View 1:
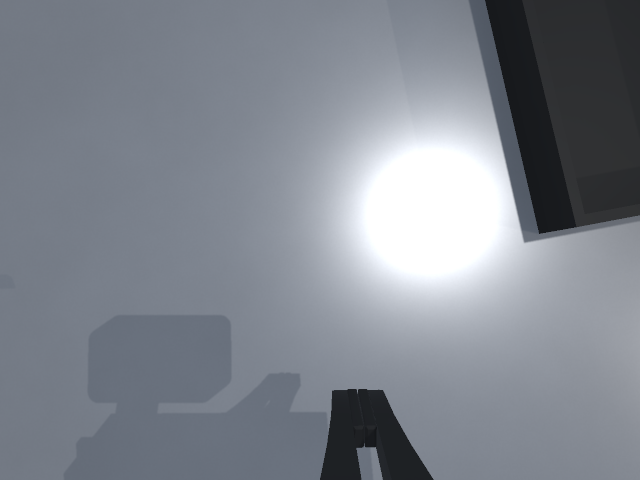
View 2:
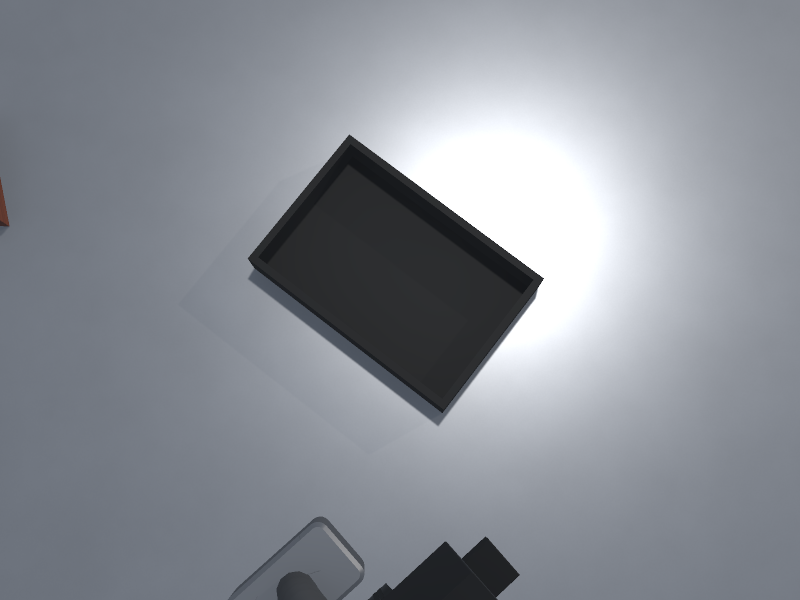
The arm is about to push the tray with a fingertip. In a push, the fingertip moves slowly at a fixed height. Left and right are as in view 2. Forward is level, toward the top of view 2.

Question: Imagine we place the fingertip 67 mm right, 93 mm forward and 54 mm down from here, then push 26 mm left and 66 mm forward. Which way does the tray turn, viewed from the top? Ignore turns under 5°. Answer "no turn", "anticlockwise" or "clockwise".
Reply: anticlockwise
